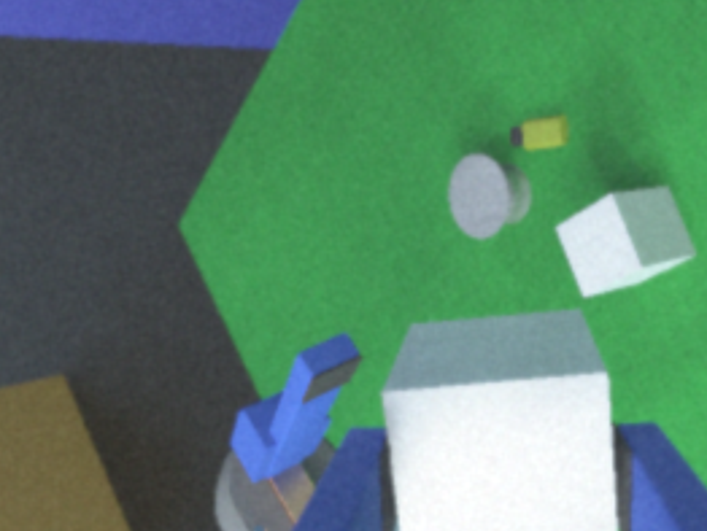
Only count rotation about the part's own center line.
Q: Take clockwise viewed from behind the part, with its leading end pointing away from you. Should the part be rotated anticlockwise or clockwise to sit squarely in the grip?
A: clockwise
